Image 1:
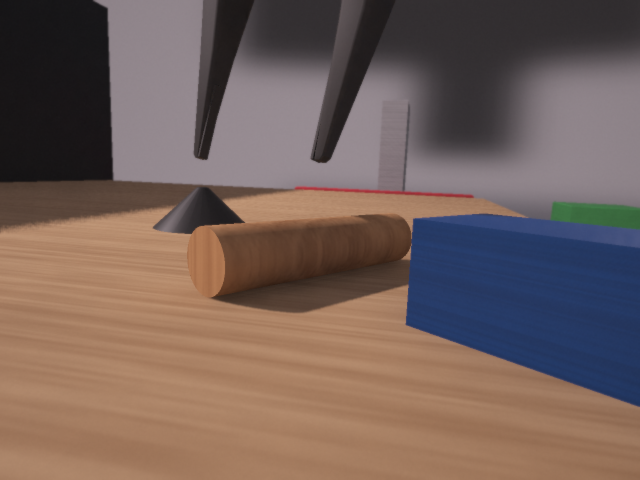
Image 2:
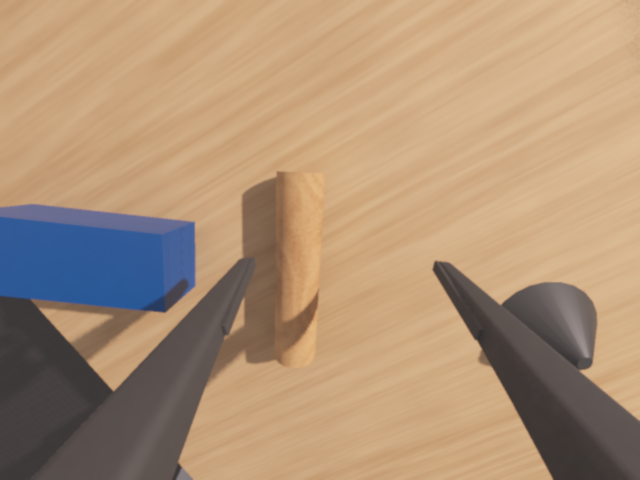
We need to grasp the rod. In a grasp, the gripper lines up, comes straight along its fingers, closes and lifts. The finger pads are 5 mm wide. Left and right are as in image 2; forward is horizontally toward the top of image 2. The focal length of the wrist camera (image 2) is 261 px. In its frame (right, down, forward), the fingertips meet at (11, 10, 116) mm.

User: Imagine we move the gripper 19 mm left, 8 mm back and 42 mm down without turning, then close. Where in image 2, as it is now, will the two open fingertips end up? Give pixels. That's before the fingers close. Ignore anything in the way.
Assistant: (242, 251) and (371, 253)

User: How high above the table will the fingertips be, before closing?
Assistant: 10 mm

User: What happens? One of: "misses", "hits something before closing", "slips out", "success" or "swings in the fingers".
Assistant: success
